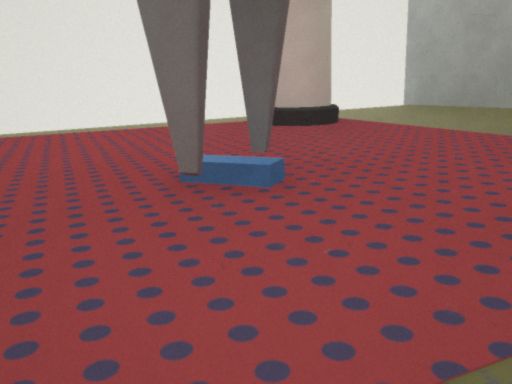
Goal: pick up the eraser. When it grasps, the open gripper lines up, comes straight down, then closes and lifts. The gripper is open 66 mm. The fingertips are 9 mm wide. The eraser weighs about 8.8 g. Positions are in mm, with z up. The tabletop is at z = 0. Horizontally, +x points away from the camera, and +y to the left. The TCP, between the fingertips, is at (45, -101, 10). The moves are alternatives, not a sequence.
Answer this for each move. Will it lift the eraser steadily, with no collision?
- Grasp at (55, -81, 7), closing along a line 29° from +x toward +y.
No.
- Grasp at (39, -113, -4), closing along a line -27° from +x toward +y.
No.
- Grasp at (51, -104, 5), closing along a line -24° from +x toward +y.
Yes.
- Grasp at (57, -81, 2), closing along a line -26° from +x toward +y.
Yes.
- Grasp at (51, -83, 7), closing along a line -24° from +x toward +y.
Yes.
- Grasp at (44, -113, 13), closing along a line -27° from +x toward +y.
No.
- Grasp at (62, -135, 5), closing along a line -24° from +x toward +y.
No.
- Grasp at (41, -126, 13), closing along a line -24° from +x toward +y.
No.
